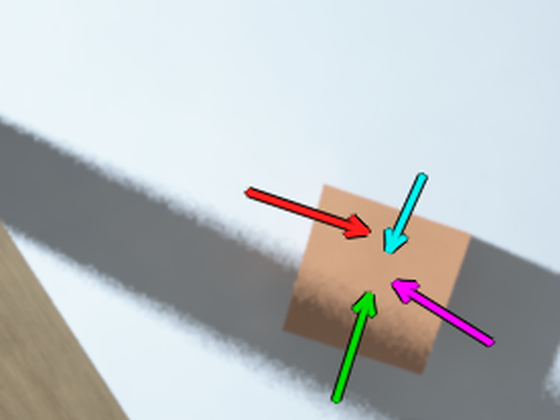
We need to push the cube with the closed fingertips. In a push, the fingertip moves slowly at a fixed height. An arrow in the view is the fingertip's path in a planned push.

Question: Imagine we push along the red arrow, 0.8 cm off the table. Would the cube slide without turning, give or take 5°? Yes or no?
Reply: No
